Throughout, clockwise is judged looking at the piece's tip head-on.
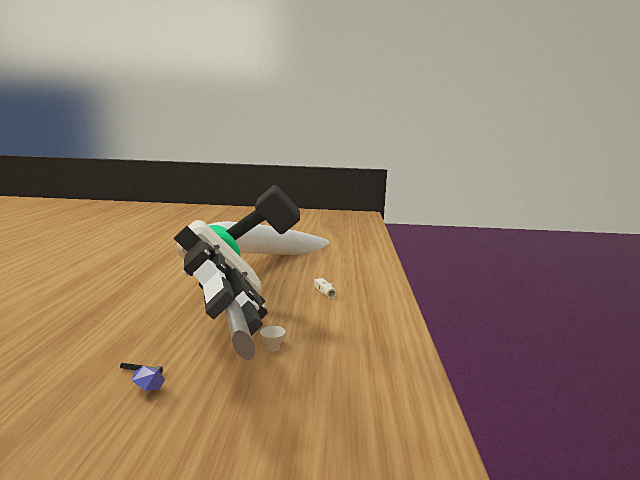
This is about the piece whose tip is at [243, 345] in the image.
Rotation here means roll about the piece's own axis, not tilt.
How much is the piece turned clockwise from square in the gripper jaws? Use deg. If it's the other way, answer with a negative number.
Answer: 19
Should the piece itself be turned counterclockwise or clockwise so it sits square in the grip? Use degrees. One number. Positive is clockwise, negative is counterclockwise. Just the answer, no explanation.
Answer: -19
